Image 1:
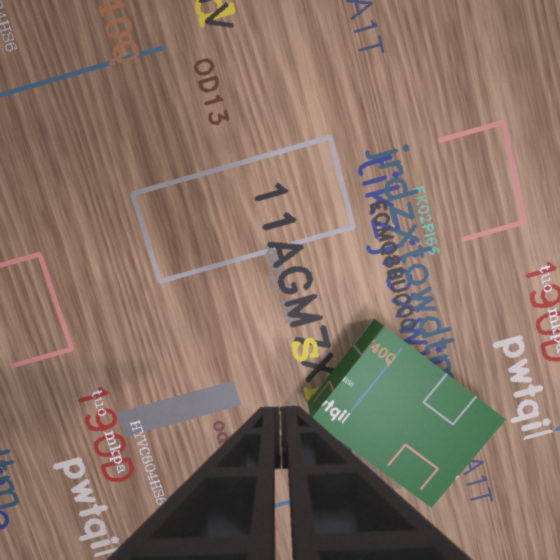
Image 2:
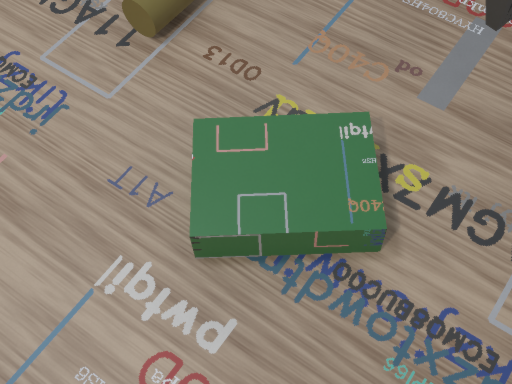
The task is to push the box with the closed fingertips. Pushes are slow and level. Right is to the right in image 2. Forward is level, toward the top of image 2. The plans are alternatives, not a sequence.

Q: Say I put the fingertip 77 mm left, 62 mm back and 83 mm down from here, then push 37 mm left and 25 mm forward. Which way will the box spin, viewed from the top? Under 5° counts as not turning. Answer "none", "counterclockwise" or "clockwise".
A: clockwise

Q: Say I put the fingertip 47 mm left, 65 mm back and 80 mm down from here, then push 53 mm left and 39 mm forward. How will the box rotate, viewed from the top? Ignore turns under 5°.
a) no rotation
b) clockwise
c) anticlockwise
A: b

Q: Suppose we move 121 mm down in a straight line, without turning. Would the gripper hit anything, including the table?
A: Yes.

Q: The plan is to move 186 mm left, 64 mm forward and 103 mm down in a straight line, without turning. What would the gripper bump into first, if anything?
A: The table

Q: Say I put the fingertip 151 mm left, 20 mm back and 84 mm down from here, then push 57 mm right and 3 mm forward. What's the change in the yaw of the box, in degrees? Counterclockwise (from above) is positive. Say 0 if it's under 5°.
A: 0

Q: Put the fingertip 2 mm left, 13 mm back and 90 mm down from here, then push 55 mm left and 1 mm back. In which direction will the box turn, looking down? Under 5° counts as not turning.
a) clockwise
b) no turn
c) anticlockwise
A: b
